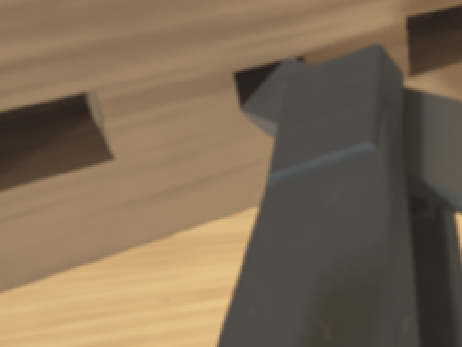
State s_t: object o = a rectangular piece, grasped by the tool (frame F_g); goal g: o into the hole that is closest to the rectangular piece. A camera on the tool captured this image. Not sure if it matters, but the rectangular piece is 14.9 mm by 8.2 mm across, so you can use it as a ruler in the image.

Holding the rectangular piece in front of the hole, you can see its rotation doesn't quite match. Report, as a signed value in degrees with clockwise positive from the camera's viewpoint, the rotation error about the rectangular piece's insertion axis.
-31.1 degrees
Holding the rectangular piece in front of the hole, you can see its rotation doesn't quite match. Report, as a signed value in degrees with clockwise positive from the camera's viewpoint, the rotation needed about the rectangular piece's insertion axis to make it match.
+31.1 degrees
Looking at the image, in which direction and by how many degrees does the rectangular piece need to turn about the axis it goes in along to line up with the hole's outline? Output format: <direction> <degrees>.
clockwise 31.1
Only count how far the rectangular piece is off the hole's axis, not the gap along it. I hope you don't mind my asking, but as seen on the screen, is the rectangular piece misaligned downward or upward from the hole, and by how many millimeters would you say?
Downward, 2 mm
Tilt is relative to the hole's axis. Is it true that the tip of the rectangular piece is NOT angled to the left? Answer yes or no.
no
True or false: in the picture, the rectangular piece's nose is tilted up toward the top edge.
False
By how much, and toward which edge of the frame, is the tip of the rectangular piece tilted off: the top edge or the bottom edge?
10.0° toward the bottom edge
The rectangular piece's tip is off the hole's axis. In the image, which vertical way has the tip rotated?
Down
